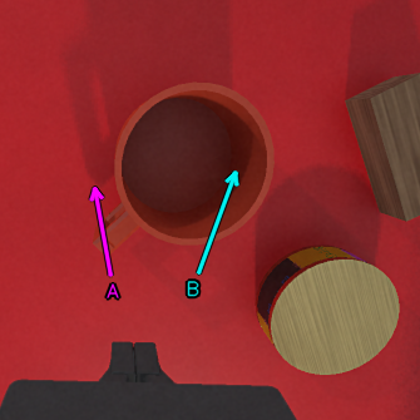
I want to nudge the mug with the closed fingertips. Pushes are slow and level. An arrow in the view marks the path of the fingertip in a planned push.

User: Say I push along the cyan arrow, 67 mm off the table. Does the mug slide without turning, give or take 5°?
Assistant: No
